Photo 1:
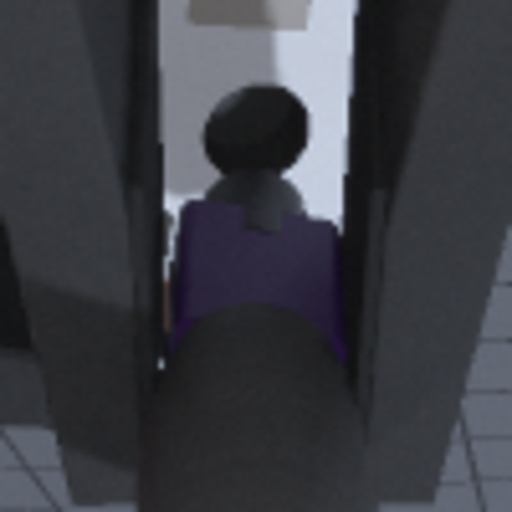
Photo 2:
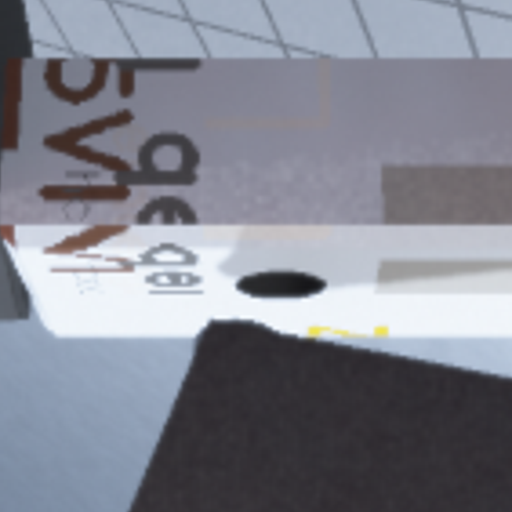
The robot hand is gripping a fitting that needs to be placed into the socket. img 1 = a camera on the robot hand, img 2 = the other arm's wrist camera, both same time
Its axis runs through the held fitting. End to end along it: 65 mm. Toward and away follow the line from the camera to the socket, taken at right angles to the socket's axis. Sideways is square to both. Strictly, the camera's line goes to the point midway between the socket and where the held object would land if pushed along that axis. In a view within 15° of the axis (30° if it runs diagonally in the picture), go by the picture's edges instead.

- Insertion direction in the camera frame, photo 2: [0.00, -0.95, 0.30]
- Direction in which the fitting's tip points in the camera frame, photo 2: [0.02, -0.87, 0.50]
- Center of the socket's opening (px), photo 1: (257, 133)
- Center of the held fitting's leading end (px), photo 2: (238, 339)
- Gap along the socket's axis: 5.0 mm

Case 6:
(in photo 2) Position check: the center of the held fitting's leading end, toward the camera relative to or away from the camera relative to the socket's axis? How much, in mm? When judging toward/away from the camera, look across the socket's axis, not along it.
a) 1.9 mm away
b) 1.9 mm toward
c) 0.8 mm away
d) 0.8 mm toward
d
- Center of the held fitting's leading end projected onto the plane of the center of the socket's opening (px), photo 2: (238, 282)
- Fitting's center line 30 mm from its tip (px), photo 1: (253, 468)

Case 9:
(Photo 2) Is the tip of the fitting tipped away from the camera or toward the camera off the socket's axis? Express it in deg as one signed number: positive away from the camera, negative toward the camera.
+12.5

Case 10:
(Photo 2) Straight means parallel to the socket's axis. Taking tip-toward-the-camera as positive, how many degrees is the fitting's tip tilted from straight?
-12.5 degrees
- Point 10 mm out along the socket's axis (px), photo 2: (280, 400)
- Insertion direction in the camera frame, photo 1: [-0.22, -0.62, 0.76]
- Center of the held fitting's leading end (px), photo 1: (252, 213)
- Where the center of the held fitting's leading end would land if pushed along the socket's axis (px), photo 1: (237, 177)
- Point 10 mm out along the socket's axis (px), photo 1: (289, 205)
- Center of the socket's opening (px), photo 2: (280, 285)
